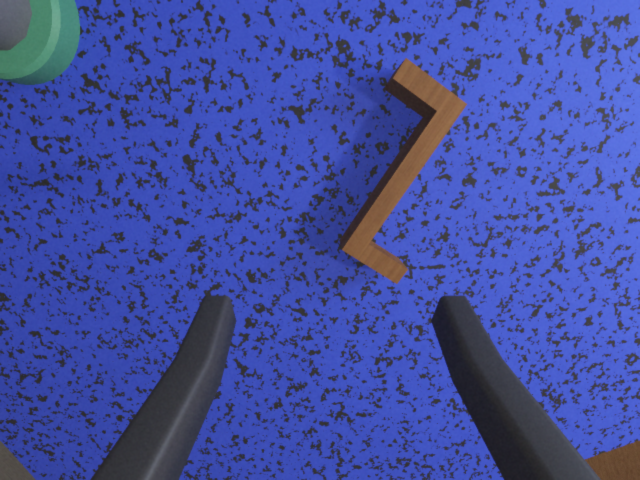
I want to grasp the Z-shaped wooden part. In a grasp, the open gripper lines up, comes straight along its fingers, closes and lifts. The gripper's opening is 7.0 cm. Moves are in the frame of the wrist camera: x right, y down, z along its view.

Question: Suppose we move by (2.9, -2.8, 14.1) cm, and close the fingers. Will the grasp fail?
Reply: No

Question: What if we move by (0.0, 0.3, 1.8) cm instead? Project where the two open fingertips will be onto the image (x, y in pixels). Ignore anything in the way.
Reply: (246, 307) and (418, 307)

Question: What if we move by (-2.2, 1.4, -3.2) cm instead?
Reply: (103, 399) and (392, 398)
